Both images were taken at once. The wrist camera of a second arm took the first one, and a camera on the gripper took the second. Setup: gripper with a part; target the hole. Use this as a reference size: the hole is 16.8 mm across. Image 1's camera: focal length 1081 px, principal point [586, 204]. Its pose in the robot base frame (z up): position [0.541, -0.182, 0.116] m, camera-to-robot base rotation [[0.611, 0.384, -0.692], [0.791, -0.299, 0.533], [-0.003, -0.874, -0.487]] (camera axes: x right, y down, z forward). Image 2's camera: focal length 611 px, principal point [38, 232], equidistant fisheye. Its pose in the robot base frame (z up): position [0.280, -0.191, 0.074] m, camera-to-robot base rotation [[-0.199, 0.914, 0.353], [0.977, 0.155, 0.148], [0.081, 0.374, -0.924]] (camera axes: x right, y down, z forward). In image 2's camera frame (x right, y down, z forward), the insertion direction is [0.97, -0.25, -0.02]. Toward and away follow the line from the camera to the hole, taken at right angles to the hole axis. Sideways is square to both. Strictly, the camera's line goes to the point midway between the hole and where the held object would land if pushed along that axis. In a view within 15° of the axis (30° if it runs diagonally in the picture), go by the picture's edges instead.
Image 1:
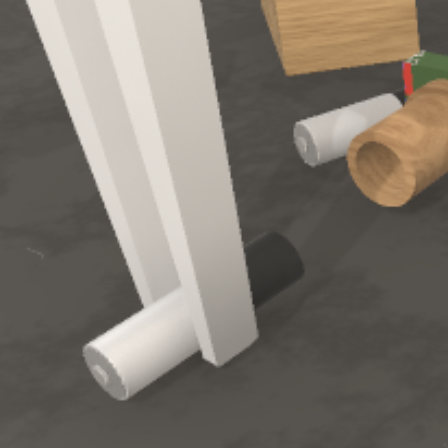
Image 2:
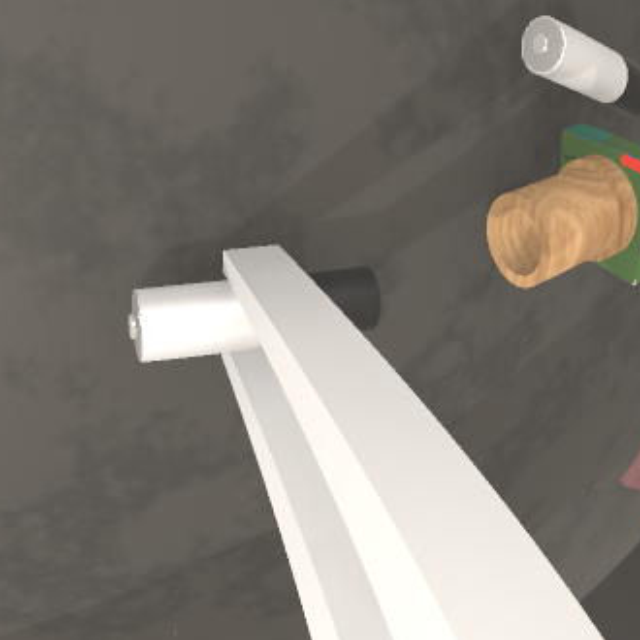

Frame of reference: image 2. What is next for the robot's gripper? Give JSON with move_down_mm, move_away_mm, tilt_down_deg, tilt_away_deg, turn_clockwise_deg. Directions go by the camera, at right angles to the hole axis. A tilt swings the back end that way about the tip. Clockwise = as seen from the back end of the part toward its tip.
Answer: {"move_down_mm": 0.0, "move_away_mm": -4.0, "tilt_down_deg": 10, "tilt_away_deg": 1, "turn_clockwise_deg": 0}
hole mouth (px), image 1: [380, 169]
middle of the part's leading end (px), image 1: [284, 255]
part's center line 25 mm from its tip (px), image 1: [200, 310]
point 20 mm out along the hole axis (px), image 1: [334, 201]
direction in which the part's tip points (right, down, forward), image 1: [0.58, -0.47, 0.67]
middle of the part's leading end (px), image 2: [366, 298]
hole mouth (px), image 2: [516, 240]
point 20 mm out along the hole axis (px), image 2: [456, 264]
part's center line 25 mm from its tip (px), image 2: [258, 312]
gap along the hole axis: 43 mm
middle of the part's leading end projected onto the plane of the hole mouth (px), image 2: [507, 244]
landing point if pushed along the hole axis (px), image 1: [388, 181]
